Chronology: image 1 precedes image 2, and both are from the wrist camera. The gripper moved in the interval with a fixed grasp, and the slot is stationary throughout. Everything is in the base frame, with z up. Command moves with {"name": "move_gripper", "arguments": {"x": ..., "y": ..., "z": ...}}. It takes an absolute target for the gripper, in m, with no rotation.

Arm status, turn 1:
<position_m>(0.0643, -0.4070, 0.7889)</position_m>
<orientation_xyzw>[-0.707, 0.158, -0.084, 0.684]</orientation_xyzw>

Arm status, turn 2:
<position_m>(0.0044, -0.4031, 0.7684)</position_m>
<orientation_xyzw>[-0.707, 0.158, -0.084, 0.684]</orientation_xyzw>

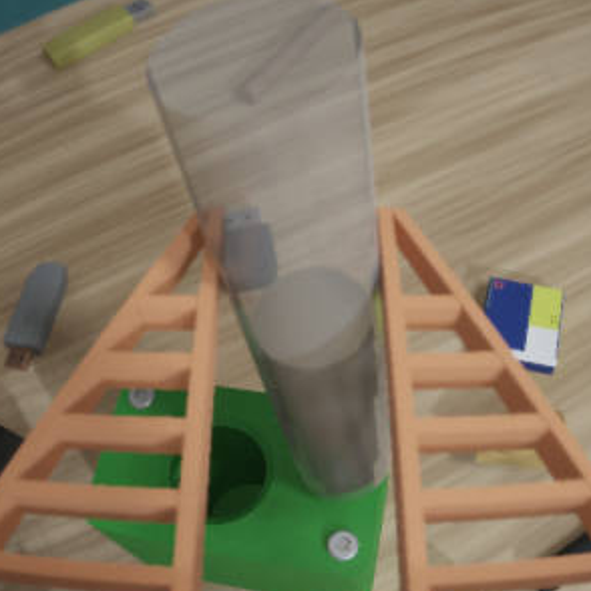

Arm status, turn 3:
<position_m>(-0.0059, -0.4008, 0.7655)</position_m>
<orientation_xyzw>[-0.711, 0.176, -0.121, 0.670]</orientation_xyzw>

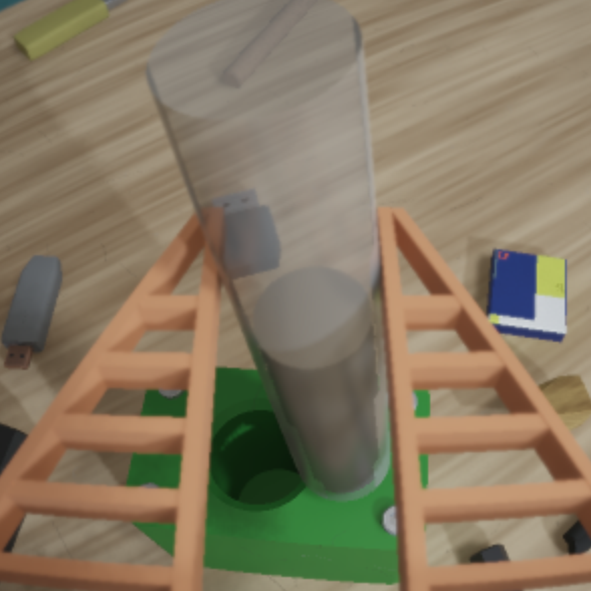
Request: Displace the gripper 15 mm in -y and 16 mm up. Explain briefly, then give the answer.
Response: Now at (-0.0059, -0.4008, 0.7655)
Move by (0.0000, -0.0150, 0.0160)
x: -0.0059 + 0.0000 = -0.0059
y: -0.4008 - 0.0150 = -0.4158
z: 0.7655 + 0.0160 = 0.7815
Answer: {"name": "move_gripper", "arguments": {"x": -0.0059, "y": -0.4158, "z": 0.7815}}

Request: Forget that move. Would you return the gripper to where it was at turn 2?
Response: {"name": "move_gripper", "arguments": {"x": 0.0044, "y": -0.4031, "z": 0.7684}}
